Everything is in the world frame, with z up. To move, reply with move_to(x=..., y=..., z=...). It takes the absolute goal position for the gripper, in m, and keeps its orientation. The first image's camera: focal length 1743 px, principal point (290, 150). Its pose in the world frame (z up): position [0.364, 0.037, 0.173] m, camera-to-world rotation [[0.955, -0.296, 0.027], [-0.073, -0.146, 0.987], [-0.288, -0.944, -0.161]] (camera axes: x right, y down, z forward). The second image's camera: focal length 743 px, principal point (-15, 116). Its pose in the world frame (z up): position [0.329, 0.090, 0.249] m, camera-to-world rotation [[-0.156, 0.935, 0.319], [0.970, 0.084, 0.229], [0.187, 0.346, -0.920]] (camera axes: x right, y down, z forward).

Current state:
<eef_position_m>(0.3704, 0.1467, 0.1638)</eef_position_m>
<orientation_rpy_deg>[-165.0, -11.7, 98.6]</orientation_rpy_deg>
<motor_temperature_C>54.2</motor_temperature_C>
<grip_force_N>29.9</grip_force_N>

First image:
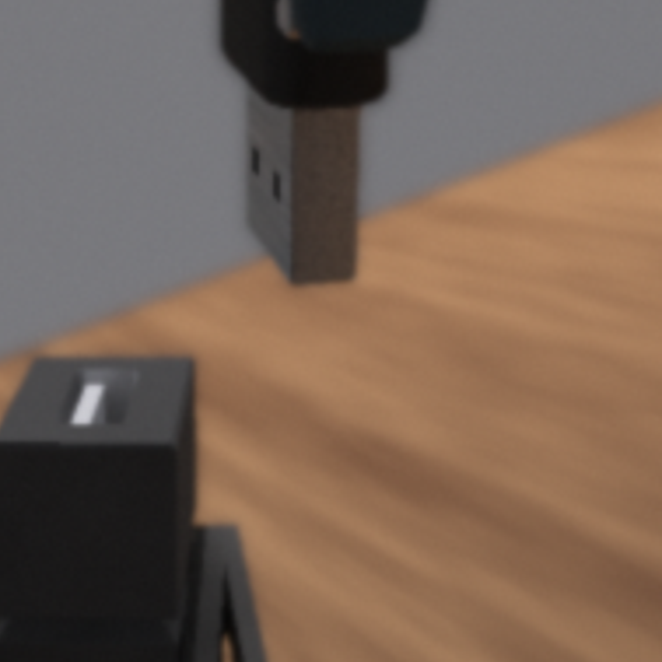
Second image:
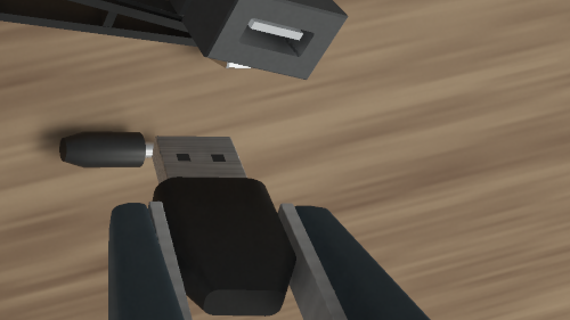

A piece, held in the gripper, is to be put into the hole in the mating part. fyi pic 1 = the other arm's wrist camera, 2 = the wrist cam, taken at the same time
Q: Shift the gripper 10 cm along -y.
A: move_to(x=0.3704, y=0.0467, z=0.1638)
